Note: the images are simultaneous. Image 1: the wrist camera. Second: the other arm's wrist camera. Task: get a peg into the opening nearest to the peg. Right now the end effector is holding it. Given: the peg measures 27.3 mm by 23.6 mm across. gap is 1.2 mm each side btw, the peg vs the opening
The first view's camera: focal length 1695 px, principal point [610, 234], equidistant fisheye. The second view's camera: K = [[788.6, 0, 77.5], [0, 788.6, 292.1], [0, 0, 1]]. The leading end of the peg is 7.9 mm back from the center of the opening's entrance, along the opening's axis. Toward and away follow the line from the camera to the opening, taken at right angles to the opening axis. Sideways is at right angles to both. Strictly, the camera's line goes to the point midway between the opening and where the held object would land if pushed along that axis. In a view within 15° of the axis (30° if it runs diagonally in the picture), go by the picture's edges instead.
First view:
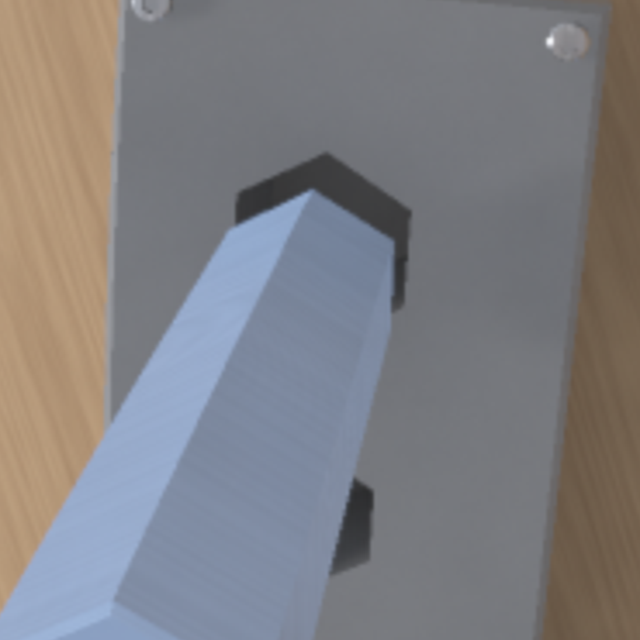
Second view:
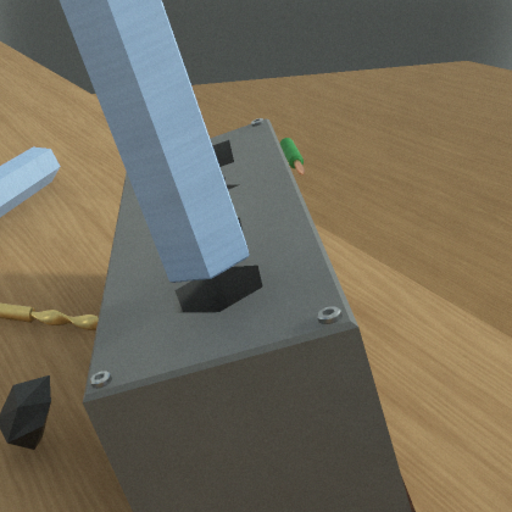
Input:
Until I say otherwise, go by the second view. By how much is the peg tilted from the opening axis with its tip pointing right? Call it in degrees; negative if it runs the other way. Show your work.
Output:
Tip at [208, 262]
50 mm back along its center line: [148, 100]
If it were straight, that would be at [150, 101]
The difference has a component of 1.7 px left
At about 3.76 px/mm, that's 1.7 / 3.76 = 0.5 mm
Its tail end leans asin(0.5 / 50) = 1° that way, so its tip points right
Answer: 1
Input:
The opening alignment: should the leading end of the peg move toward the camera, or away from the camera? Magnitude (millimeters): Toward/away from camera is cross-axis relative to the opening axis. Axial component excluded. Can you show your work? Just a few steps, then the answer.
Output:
The second view: tip at [208, 262], opening at [216, 288]
The first view: tip at [310, 279], opening at [320, 250]
Let g be the gap along the axis, d the offset away from the second view's camera, and s the offset to the right in the second view
s ≈ 0.3 mm
In the second view it looks 8.0 mm out along the axis: 0.9 g + 0.43 d = 8.0
In the first view it looks 4.3 mm out along the axis: 0.3 g + 0.83 d + 0.47 s = 4.3
Solving: g = 7.9 mm, d = 2.2 mm
Answer: 2.2 mm toward
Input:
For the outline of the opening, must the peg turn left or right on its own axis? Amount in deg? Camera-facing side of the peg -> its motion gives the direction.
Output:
2 deg left
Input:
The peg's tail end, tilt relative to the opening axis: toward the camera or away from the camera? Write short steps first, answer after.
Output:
If it were straight, the peg would be seen about 67° from end-on
It's seen about 69° from end-on
Its tail end leans 69 - 67 = 2° away from the camera, so its tip points toward the camera
Answer: away
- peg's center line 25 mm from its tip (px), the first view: [284, 341]
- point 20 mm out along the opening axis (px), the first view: [299, 289]
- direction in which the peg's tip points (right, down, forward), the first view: [-0.03, -0.29, 0.96]
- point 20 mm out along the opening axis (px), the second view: [195, 228]
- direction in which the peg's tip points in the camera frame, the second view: [0.38, 0.86, 0.33]
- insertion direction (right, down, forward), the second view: [0.37, 0.85, 0.37]
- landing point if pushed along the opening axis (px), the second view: [216, 285]
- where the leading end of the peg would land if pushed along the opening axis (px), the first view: [318, 264]
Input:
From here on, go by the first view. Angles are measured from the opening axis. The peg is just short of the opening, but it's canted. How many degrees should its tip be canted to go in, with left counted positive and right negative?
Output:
-2°
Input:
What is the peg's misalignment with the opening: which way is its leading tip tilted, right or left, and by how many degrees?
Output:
Left, 2 degrees
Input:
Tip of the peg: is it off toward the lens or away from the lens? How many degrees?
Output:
Toward the lens, 2°
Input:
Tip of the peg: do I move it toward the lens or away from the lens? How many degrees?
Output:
Away from the lens, 2°
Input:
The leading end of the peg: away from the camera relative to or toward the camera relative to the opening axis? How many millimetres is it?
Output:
2.0 mm away
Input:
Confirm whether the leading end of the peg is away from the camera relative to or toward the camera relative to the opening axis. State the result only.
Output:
away
